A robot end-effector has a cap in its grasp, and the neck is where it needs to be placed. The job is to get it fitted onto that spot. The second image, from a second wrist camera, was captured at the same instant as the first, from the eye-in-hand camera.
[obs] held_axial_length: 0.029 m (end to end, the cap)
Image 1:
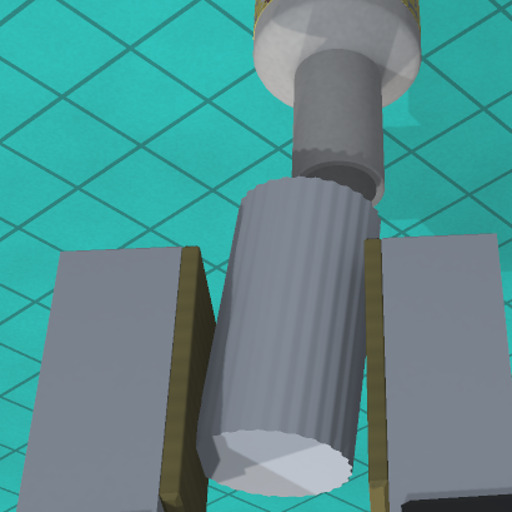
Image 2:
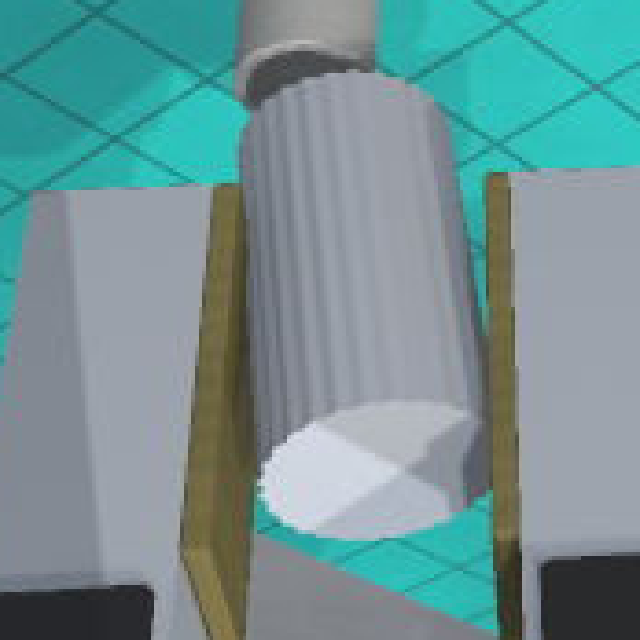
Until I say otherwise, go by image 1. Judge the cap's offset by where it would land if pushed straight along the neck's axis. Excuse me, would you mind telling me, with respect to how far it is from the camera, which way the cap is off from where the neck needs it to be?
Too near the camera
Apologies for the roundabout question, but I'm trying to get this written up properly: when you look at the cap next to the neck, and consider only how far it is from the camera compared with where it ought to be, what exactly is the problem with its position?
It's too close to the camera
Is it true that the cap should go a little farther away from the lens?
Yes
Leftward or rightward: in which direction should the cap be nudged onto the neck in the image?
Rightward
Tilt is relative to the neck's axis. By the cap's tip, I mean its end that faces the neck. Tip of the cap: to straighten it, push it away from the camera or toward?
Away
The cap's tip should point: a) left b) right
a
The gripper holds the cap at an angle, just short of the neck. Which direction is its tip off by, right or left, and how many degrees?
Right, 7 degrees
